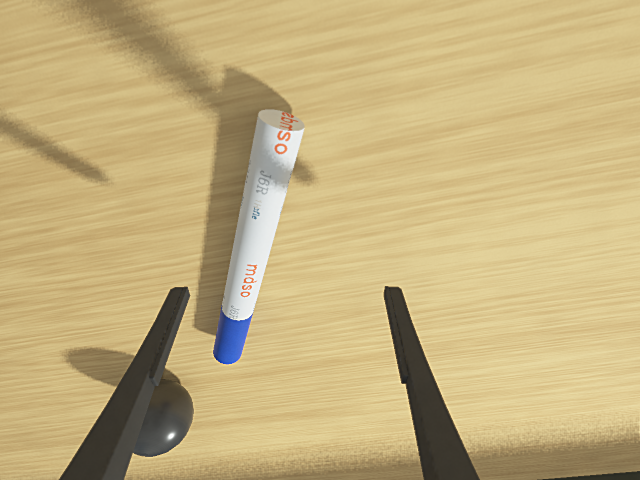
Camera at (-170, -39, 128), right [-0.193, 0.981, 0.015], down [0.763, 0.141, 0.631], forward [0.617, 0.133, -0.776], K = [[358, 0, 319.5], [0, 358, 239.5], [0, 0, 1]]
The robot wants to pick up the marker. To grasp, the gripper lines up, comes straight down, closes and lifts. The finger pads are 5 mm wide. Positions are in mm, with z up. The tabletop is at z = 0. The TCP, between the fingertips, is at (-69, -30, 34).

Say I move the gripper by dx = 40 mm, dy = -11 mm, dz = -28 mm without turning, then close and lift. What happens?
It's held firmly, and lifts cleanly.
